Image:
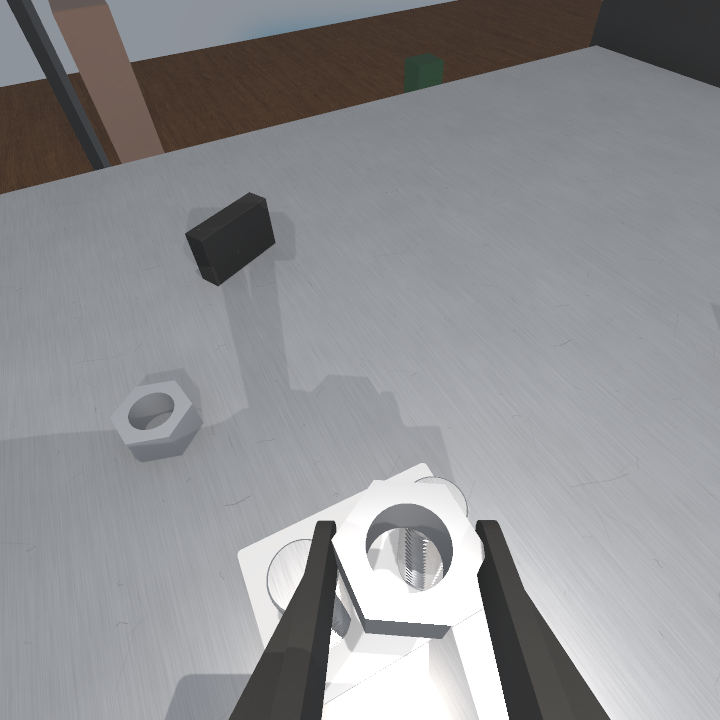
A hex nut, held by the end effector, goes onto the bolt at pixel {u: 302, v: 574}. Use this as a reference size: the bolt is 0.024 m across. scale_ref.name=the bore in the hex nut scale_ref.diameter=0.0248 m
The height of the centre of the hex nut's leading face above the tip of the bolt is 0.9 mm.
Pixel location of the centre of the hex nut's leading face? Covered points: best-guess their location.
[404, 566]

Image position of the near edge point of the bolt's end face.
[306, 612]

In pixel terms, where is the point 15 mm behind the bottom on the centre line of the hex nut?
[407, 551]

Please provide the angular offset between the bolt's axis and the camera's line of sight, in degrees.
17.0

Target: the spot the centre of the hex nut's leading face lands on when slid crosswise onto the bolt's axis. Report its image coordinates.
[301, 574]

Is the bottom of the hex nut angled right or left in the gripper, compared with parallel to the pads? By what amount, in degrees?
2.9° left

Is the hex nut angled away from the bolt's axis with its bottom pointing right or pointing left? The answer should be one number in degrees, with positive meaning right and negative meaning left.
-2.1
